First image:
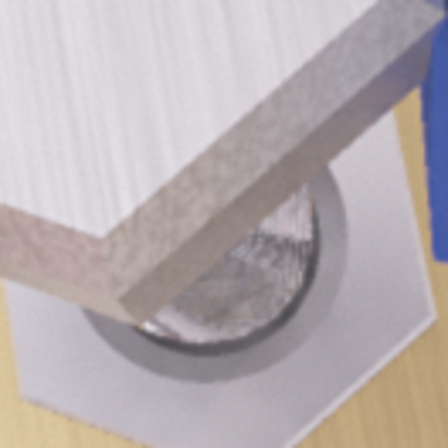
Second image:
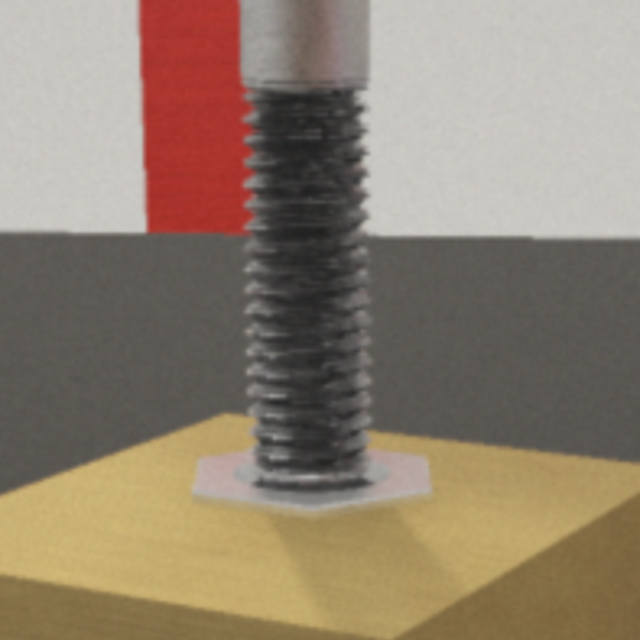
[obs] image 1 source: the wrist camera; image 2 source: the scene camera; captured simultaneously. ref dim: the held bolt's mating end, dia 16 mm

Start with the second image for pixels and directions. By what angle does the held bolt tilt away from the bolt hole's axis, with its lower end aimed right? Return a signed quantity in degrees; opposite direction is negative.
0.2
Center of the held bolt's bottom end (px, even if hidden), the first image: x=204, y=233
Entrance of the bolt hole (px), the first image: x=205, y=237
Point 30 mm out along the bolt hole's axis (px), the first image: x=177, y=172
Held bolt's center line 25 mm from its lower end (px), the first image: x=179, y=179
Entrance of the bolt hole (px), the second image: x=312, y=472
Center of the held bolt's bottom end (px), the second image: x=310, y=470
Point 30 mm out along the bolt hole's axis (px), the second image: x=310, y=235
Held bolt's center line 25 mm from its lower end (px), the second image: x=308, y=275
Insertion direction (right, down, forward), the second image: [0.01, 0.93, 0.38]
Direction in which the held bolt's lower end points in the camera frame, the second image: [0.01, 0.92, 0.38]
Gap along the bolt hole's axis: 0 mm
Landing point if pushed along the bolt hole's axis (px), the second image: x=310, y=472
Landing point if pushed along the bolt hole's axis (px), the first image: x=204, y=233
